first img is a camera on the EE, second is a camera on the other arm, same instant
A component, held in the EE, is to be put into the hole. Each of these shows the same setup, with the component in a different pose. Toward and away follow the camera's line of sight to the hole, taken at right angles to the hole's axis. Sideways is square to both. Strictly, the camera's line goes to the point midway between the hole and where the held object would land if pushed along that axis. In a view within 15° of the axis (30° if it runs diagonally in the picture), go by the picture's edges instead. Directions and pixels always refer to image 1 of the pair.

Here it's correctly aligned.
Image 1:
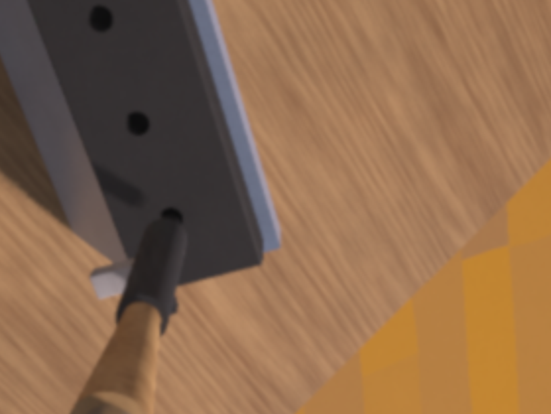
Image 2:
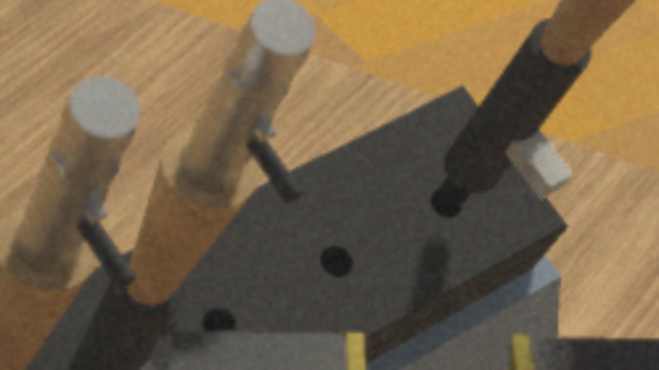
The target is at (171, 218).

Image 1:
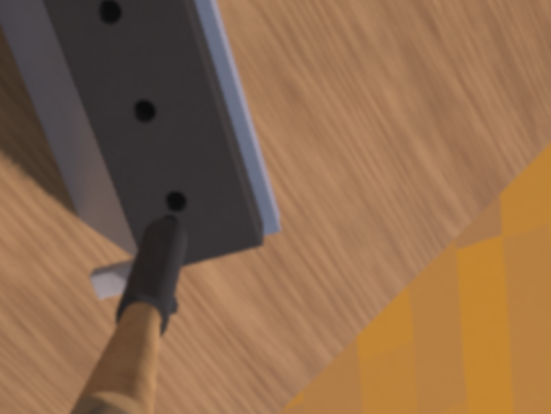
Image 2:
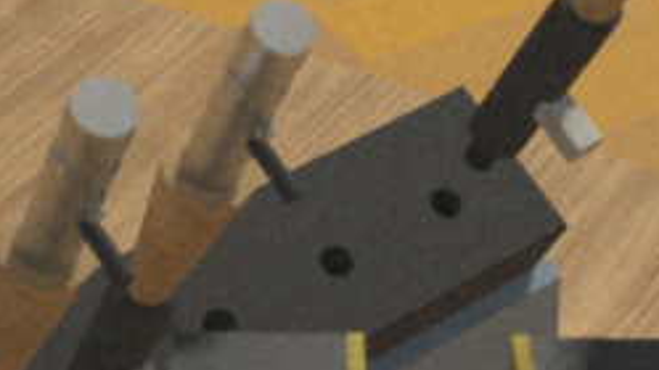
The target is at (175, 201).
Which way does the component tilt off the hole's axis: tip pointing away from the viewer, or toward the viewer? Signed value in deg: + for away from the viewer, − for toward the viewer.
0

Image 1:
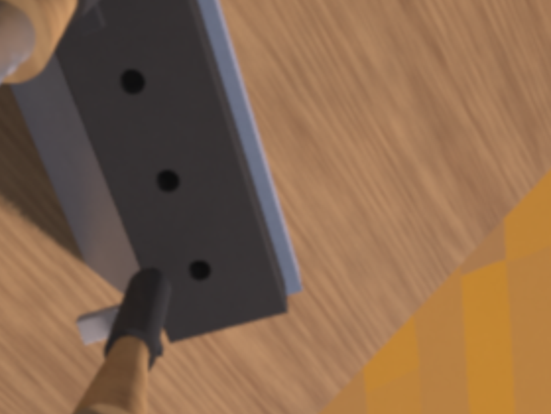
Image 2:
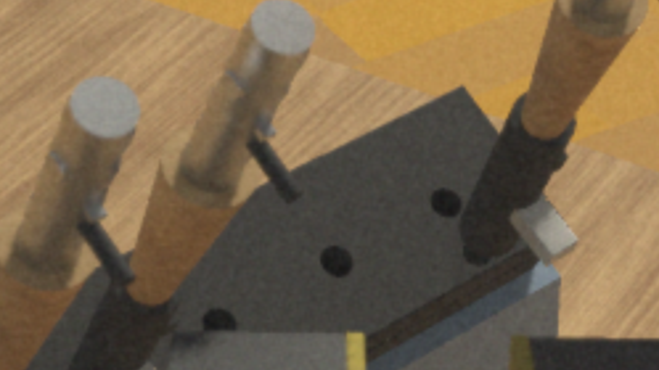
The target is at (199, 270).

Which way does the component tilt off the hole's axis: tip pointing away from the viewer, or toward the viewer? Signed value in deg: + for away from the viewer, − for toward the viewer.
9

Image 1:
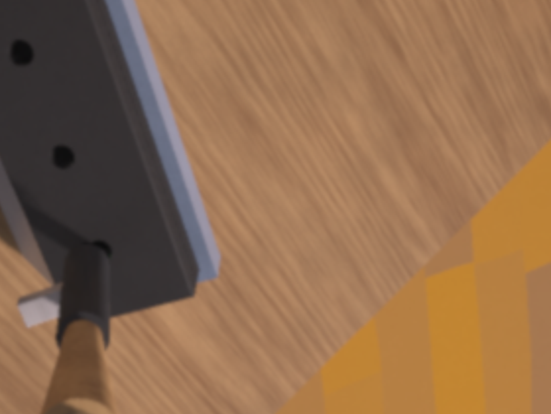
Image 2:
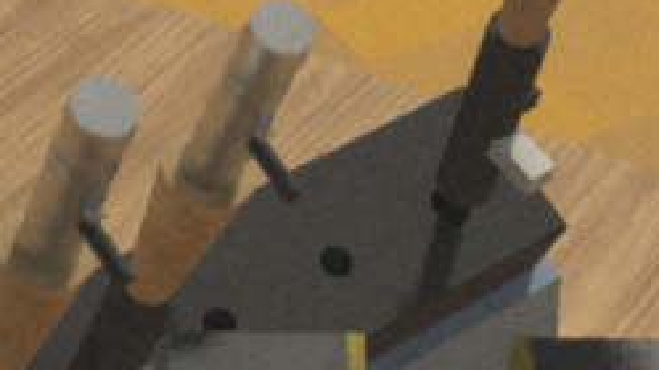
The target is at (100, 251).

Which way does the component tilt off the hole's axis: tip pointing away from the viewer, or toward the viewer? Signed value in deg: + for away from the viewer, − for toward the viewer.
8

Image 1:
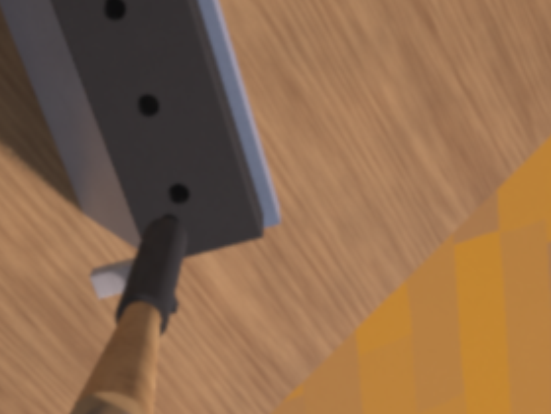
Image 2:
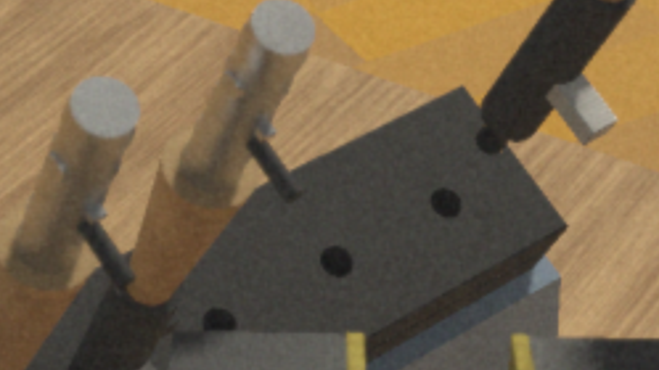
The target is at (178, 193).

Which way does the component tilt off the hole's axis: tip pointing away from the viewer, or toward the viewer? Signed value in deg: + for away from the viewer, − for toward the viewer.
0
